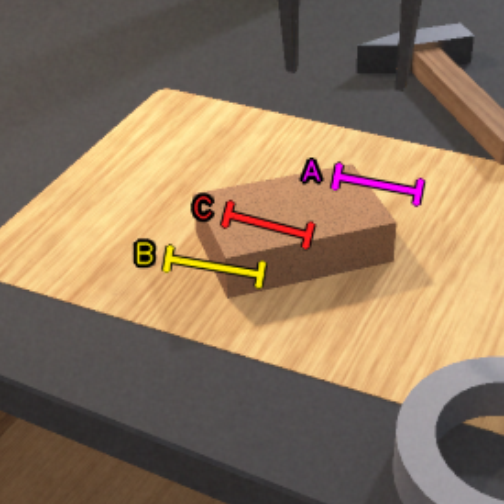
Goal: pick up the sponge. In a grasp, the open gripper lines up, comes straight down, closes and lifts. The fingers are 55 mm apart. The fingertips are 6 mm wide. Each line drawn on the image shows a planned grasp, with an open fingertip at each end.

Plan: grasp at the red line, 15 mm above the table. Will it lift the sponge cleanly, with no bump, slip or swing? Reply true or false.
false
